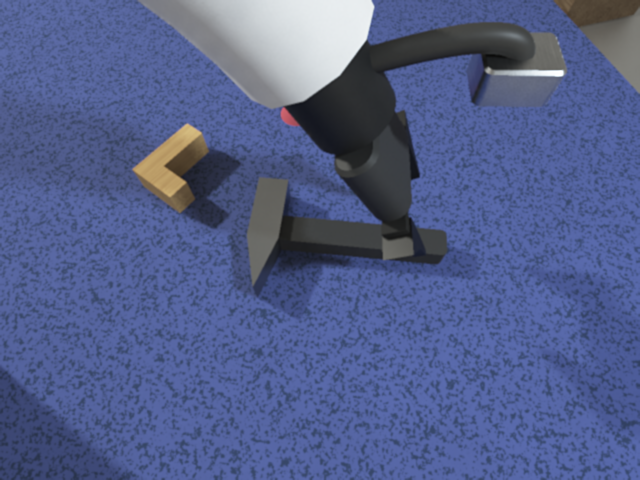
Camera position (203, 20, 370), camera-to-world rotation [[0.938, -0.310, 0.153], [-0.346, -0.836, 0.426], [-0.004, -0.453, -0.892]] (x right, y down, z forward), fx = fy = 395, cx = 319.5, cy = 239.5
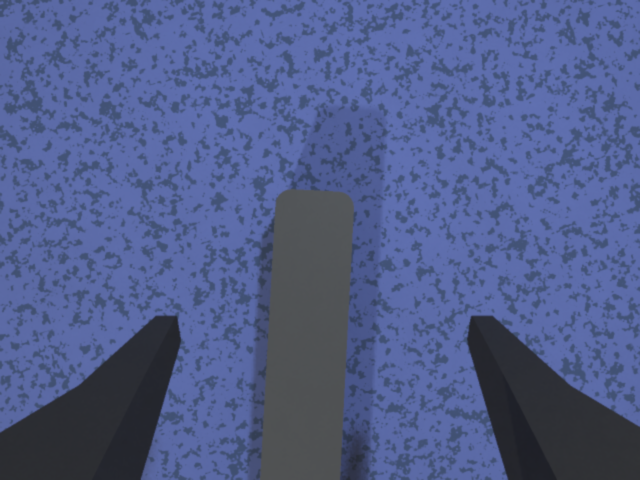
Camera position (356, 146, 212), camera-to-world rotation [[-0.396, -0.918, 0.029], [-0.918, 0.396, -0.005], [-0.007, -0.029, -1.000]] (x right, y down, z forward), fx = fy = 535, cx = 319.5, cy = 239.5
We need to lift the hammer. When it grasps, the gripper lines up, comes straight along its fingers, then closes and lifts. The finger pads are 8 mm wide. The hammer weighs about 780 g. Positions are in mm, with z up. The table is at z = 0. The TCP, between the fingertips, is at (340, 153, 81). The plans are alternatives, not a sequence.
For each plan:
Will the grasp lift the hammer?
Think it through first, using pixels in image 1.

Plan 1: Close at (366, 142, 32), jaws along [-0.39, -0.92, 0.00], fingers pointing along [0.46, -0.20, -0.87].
Open fingertips: (439, 275) and (433, 208)
Their height above the table: 32 mm
Way in: clear.
Between the pads: nothing. They close 8 mm short of it.
Answer: No

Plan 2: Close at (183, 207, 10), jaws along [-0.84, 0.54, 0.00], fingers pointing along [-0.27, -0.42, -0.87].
Open fingertips: (204, 246) and (272, 259)
Their height above the table: 10 mm
Way in: a finger hits the hammer at (278, 237).
Answer: No
